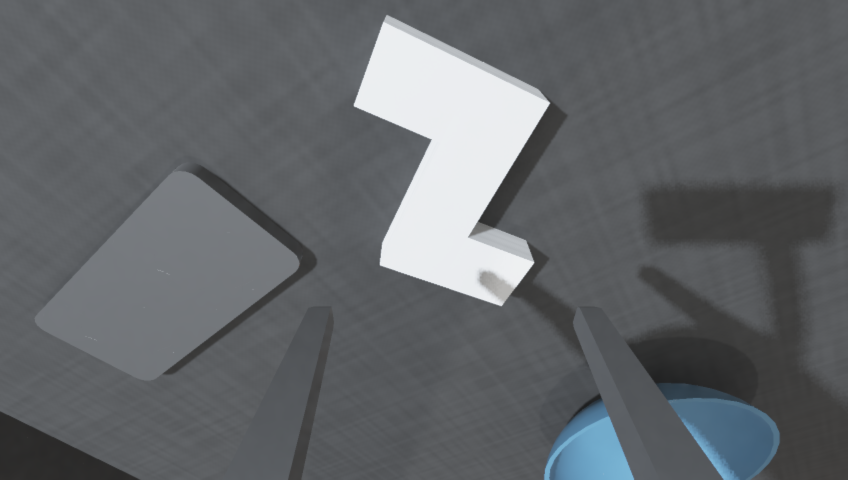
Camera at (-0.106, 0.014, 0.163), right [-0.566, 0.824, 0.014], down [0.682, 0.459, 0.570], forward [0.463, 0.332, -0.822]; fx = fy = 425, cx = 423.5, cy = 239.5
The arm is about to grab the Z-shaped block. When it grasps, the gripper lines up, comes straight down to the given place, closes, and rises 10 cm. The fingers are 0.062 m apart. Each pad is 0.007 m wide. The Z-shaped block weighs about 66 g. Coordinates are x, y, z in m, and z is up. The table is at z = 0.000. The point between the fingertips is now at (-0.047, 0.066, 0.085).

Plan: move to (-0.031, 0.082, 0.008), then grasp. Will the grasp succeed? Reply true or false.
true

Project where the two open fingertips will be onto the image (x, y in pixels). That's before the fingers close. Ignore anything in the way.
(378, 225) and (521, 226)

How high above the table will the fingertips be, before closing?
0.008 m
